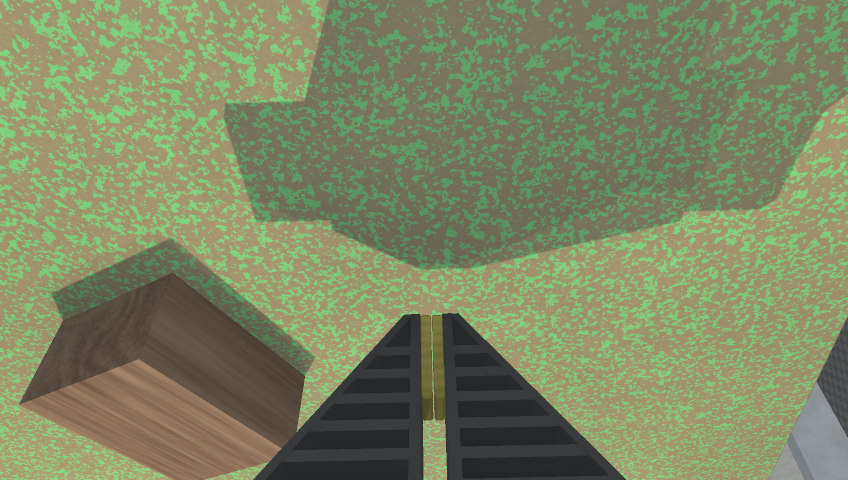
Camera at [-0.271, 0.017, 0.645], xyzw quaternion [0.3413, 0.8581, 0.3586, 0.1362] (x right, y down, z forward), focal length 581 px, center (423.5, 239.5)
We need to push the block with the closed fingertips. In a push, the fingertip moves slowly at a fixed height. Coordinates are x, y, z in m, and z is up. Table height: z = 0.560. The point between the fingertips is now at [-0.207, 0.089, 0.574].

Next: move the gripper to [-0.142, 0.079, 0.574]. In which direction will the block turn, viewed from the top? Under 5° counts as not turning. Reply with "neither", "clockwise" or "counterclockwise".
clockwise
